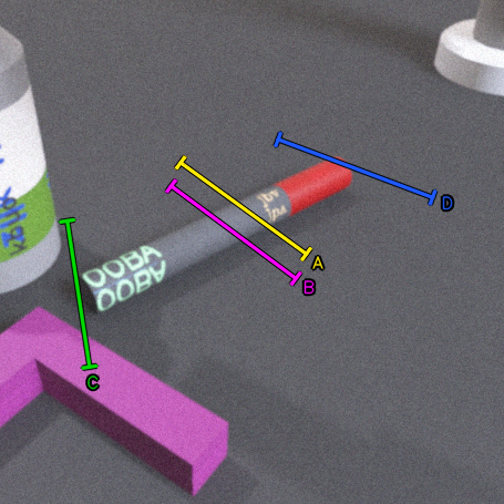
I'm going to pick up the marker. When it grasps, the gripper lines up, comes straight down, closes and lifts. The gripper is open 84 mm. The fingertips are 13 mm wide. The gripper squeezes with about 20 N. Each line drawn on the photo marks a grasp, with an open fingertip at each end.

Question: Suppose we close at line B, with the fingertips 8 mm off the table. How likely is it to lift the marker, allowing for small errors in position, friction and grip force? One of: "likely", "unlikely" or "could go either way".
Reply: likely
